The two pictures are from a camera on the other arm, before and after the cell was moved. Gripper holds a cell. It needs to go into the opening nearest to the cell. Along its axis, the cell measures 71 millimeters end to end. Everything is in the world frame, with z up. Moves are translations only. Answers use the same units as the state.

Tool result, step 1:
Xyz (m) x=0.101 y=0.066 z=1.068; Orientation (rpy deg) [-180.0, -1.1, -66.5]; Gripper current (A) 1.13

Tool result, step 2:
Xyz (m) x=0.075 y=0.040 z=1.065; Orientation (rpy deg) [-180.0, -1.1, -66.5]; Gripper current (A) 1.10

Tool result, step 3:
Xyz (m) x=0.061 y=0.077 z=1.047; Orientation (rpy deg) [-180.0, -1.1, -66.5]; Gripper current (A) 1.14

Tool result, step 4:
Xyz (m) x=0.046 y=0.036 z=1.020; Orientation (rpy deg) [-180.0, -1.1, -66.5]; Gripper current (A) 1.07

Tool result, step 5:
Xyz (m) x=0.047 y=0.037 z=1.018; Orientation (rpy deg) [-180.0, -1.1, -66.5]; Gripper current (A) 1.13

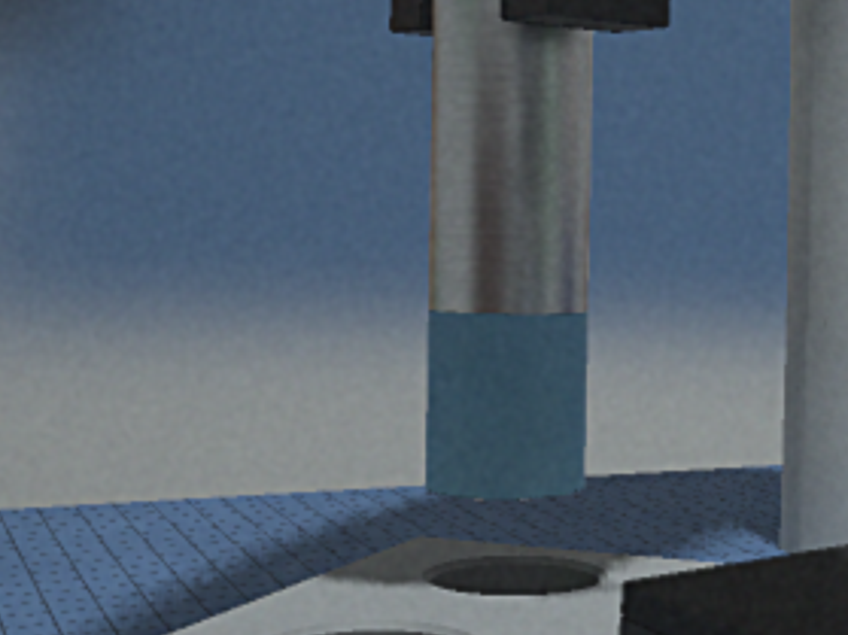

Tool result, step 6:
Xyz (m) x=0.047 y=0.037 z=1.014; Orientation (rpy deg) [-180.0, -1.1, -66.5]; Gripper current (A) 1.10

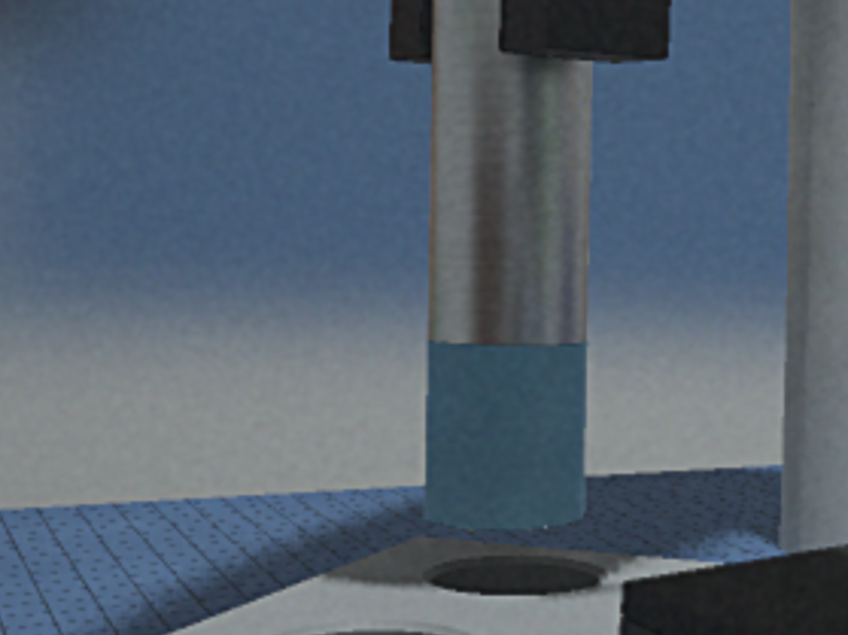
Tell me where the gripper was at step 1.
x=0.101 y=0.066 z=1.068
